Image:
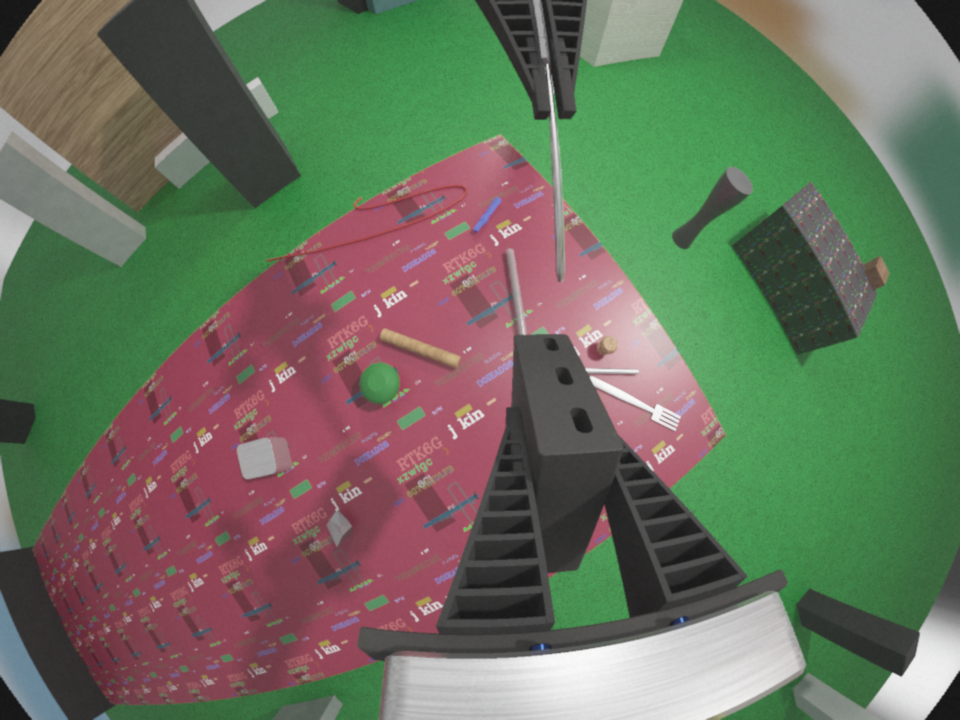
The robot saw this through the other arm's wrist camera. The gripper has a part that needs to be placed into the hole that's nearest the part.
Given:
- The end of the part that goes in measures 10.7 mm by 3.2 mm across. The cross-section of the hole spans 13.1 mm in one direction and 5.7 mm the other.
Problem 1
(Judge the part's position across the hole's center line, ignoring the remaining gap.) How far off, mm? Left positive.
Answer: -2.1 mm

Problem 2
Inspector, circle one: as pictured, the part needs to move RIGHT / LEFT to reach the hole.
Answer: Left

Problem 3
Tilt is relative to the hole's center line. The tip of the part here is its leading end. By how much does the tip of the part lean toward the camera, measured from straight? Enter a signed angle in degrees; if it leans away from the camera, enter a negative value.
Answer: 6.4°

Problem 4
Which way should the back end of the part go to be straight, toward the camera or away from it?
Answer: Toward the camera, by 6.4°.

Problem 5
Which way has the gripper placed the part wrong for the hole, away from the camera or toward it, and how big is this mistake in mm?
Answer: Away from the camera, 2.3 mm.

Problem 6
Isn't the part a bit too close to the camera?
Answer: No

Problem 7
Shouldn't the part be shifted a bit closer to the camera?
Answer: Yes

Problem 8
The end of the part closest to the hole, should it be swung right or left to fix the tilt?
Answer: It should be swung left.

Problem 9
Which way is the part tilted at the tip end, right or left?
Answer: Right
